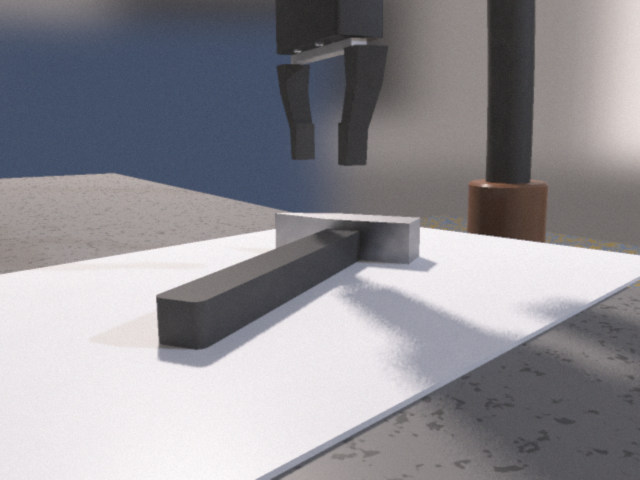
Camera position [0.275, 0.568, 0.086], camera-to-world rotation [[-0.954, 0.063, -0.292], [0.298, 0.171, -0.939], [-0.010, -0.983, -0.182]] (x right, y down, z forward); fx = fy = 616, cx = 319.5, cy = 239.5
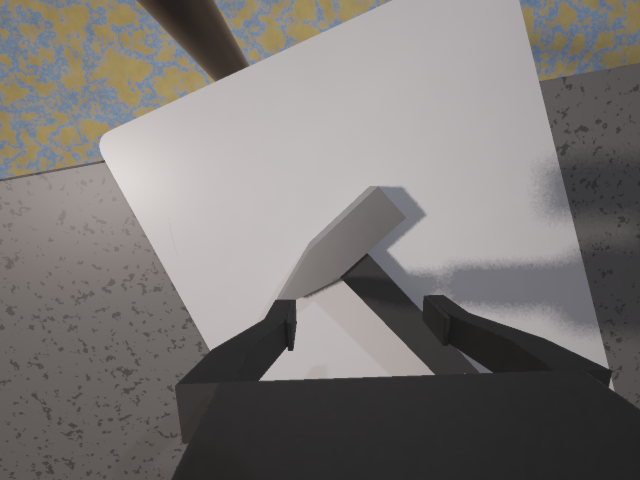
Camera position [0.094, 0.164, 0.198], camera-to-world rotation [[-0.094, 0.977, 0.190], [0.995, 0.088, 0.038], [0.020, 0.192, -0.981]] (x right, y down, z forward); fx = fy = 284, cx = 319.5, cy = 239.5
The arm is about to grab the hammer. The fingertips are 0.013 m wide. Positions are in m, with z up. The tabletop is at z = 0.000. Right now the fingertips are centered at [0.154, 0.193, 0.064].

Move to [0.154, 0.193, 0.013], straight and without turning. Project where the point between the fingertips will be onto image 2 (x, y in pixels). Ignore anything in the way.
[348, 277]

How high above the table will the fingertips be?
0.013 m

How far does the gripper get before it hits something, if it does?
About 0.039 m
